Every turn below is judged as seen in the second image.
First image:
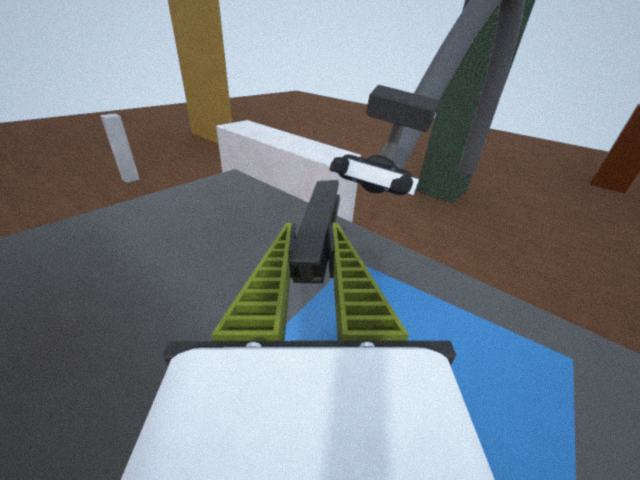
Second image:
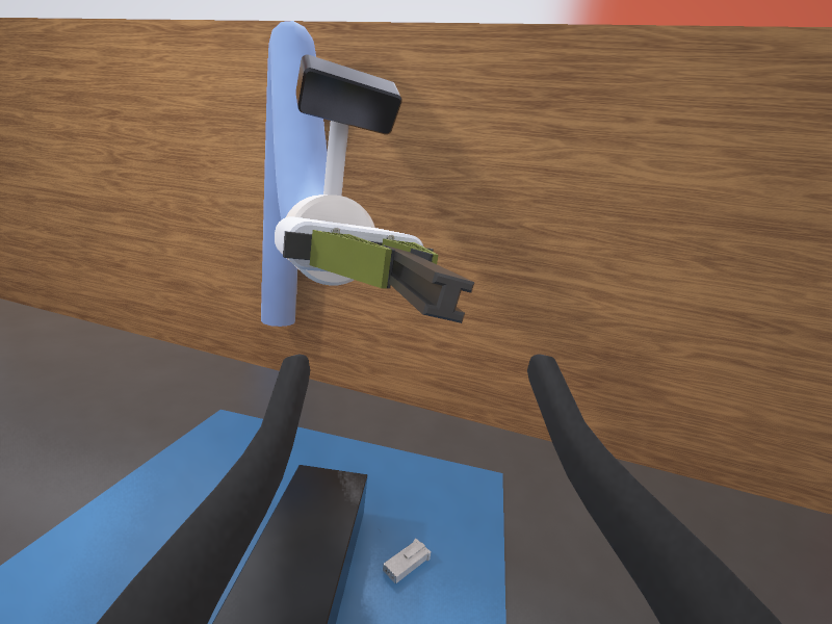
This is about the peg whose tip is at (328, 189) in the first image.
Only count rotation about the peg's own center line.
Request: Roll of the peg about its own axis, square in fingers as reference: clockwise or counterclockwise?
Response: clockwise
